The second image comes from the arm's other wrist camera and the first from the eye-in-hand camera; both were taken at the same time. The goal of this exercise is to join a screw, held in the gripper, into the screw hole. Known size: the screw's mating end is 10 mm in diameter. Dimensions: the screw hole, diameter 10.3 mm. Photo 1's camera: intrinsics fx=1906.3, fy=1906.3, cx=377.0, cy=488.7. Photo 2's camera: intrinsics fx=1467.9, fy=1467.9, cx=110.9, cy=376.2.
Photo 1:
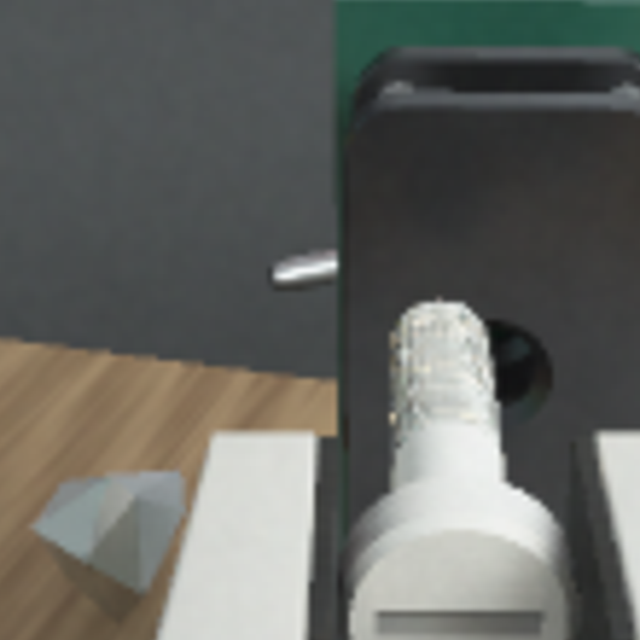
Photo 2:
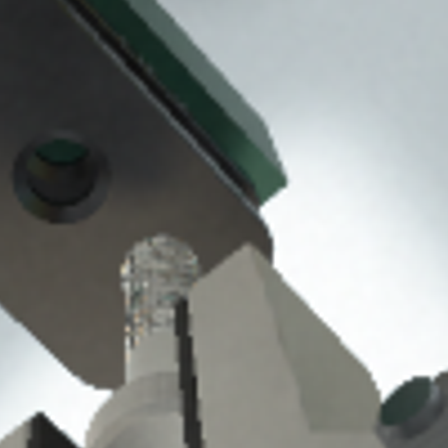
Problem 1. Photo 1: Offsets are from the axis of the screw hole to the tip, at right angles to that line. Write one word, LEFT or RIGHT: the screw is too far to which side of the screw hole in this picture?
LEFT
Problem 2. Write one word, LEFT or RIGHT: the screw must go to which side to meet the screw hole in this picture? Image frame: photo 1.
RIGHT
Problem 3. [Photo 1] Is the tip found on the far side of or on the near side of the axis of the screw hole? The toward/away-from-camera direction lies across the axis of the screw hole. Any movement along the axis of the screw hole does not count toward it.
near side
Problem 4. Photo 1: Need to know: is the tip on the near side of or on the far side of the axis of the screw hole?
near side
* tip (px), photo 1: (439, 343)
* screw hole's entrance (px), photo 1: (490, 377)
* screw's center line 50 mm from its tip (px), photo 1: (457, 608)
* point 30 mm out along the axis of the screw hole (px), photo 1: (493, 507)
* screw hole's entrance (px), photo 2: (61, 178)
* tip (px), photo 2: (160, 268)
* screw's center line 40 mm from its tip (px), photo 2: (171, 423)
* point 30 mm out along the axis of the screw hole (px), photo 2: (61, 259)
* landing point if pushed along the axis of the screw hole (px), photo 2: (152, 215)
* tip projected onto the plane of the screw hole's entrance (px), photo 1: (442, 269)
